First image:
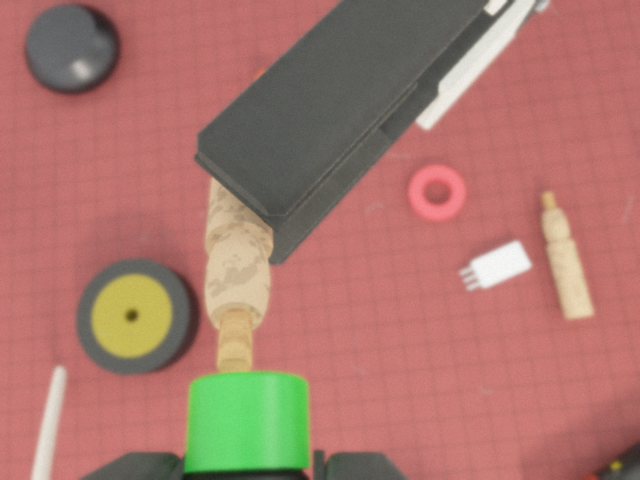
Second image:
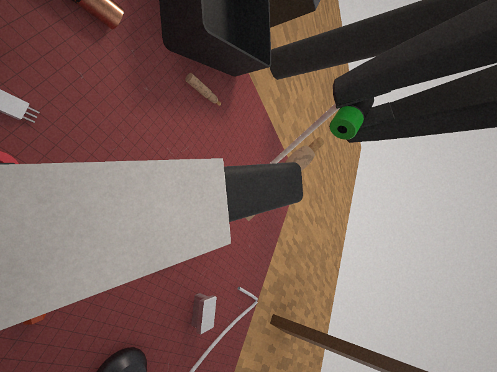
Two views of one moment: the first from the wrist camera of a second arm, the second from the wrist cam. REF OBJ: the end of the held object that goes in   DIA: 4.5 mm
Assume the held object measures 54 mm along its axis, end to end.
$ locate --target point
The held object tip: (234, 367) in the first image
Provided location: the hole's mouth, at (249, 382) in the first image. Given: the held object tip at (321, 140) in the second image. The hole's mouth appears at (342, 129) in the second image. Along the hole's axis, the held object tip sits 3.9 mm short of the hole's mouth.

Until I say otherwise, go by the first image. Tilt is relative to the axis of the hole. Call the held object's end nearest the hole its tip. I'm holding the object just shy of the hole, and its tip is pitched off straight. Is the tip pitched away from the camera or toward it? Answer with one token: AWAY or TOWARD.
TOWARD

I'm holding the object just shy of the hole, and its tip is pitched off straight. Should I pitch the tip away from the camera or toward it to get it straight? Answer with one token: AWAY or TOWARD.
AWAY

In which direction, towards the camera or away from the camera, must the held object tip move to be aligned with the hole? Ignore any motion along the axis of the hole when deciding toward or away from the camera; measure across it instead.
Towards

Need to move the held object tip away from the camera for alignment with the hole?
No
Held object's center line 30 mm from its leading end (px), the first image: (240, 215)
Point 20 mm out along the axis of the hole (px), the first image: (252, 220)
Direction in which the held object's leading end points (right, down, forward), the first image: [0.08, 0.69, -0.72]
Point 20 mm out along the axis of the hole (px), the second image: (323, 159)
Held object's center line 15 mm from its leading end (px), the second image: (299, 160)
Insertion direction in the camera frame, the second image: [0.55, -0.74, 0.38]
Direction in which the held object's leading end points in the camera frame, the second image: [0.74, -0.67, 0.07]
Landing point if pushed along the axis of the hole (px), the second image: (324, 135)
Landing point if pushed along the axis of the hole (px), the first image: (233, 397)
